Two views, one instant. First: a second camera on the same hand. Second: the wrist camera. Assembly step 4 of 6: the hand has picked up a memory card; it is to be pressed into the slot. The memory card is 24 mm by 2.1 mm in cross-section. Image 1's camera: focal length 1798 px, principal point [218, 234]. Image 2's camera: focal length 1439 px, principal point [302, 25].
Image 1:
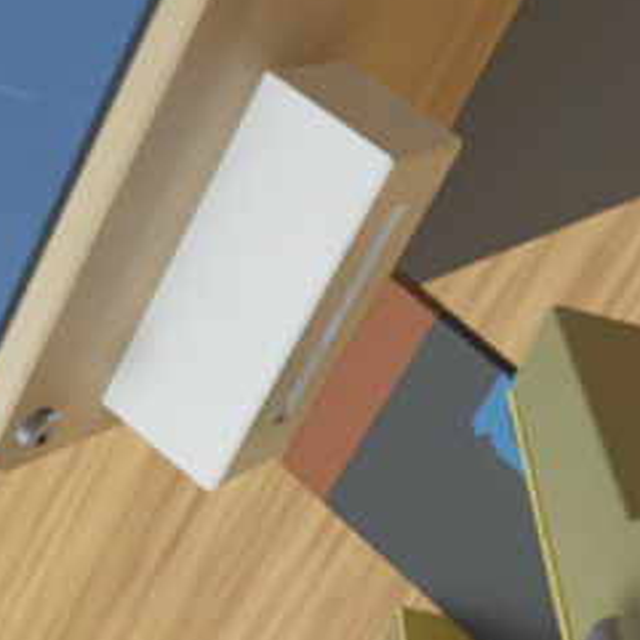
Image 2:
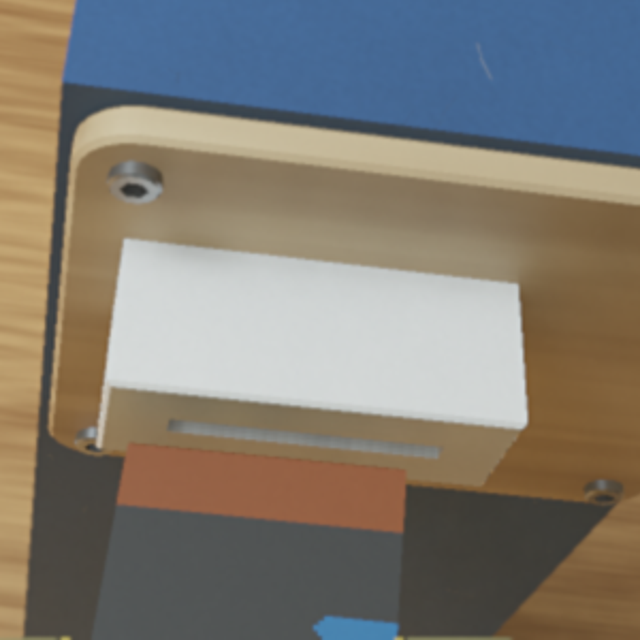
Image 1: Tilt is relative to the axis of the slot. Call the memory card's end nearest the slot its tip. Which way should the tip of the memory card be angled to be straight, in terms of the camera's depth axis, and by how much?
Away from the camera, 2°

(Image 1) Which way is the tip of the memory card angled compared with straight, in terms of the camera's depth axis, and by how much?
Toward the camera, 2°

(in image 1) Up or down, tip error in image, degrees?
Up 4°

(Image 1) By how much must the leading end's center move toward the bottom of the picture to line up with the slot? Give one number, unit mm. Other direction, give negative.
-3.6

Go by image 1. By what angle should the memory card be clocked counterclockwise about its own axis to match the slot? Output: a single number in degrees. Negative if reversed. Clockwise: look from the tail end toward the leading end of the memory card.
-10
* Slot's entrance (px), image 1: [337, 319]
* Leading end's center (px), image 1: [337, 369]
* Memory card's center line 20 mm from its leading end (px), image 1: [508, 519]
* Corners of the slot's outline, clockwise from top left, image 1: [393, 209], [406, 205], [285, 421], [271, 427]
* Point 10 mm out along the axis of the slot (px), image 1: [424, 385]
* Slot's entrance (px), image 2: [305, 439]
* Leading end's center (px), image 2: [266, 459]
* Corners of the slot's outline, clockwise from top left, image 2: [169, 419], [444, 447], [437, 458], [166, 430]
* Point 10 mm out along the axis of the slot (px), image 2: [301, 553]
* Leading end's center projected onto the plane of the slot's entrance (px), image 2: [268, 430]
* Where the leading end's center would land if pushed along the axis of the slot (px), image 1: [314, 352]
